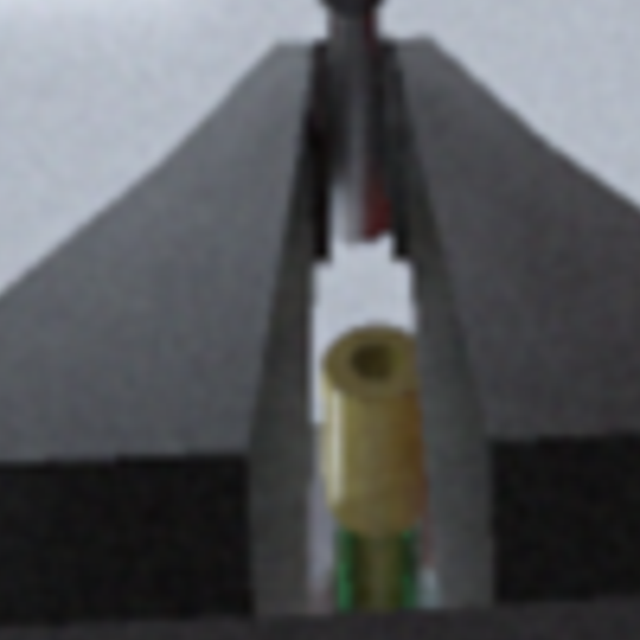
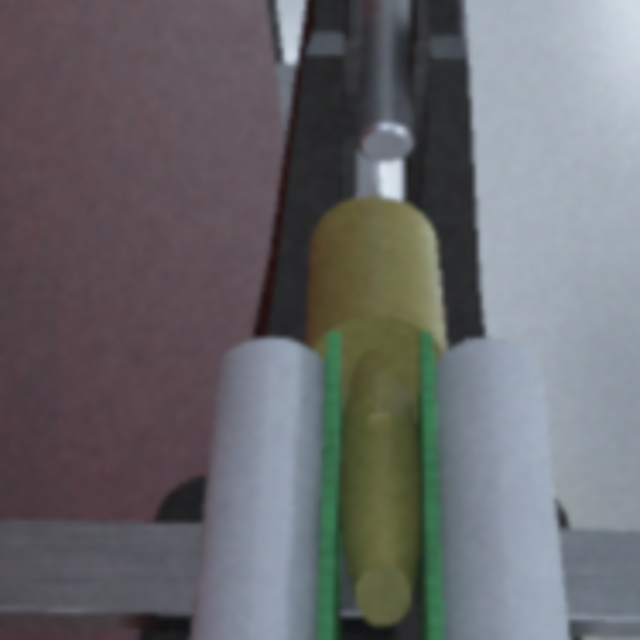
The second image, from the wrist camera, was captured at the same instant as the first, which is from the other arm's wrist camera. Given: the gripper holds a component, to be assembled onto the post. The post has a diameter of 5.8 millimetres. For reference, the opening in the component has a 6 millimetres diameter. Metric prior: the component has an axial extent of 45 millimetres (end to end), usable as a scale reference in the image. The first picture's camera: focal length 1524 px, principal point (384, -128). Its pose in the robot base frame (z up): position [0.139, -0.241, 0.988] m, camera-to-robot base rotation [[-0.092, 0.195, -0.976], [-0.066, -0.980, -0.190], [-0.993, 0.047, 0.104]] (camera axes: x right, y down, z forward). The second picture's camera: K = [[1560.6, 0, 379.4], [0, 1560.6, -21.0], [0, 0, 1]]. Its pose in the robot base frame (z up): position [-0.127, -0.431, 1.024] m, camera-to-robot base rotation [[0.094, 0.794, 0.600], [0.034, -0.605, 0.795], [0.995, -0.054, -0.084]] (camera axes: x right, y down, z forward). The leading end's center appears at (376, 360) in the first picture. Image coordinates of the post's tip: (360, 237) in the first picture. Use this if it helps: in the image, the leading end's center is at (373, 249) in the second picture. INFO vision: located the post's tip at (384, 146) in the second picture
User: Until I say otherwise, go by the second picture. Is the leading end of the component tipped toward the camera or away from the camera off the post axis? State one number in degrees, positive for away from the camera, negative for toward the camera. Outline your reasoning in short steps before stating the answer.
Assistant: If it were straight, the component would be seen about 47° from end-on
It's seen about 32° from end-on
Its tail end leans 47 - 32 = 15° toward the camera, so its leading end points away from the camera
=> +15
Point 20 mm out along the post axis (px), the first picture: (367, 406)
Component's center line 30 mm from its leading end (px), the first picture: (379, 552)
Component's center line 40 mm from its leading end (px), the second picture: (381, 543)
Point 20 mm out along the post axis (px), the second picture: (385, 292)
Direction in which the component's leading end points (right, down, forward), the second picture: [-0.02, -0.38, 0.92]
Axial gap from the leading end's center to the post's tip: 14.6 mm
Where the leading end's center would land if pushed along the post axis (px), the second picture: (373, 145)
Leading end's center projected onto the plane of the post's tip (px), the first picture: (371, 237)
